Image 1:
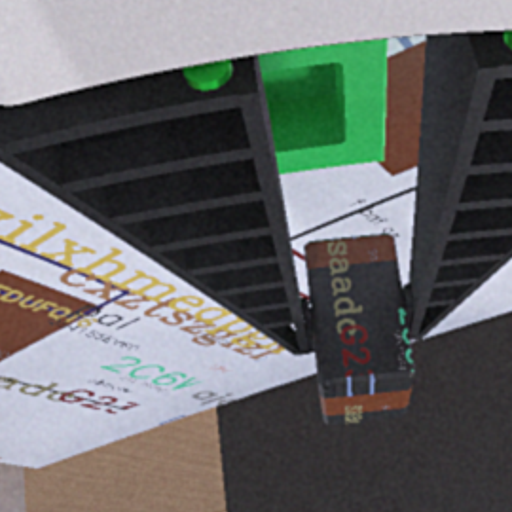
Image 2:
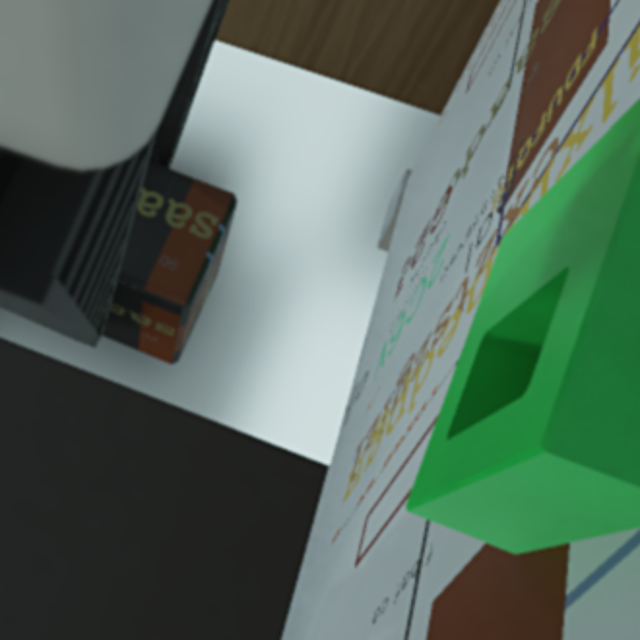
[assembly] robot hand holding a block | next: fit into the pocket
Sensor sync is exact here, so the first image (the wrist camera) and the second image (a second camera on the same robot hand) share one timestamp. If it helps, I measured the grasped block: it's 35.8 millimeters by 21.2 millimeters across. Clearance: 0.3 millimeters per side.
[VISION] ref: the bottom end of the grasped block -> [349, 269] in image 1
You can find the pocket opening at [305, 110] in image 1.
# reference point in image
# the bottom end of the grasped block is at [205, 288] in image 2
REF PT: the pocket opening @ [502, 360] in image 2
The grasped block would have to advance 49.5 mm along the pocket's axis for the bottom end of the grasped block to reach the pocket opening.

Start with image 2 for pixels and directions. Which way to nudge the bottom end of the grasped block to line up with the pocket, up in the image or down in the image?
Up
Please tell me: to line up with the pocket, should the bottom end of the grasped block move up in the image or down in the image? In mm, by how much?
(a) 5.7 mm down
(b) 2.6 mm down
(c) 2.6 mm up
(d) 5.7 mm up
d
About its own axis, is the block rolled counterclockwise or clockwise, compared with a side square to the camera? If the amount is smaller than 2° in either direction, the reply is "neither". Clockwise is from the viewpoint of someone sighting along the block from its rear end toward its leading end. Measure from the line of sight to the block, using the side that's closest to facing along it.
Counterclockwise
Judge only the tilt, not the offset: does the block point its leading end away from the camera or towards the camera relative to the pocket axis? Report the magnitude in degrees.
Towards, 1°
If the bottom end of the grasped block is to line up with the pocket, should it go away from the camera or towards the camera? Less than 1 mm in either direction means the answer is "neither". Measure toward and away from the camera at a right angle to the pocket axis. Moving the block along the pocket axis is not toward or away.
Towards
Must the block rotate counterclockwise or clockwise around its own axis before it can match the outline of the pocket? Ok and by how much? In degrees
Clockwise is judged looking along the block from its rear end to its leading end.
0°
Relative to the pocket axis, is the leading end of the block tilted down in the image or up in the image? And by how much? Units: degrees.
Down, 1°
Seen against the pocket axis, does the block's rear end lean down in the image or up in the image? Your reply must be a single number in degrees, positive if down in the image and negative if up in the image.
-1
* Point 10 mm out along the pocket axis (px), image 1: [310, 137]
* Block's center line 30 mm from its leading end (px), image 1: [363, 381]
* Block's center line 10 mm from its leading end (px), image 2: [152, 266]
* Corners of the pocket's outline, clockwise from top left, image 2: [483, 333], [572, 261], [526, 394], [444, 442]
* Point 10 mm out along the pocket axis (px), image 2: [442, 339]
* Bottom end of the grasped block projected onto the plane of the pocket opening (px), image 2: [484, 391]
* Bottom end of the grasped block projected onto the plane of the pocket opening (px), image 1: [322, 116]
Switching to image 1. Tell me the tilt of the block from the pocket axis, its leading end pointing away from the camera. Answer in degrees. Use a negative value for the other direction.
-1
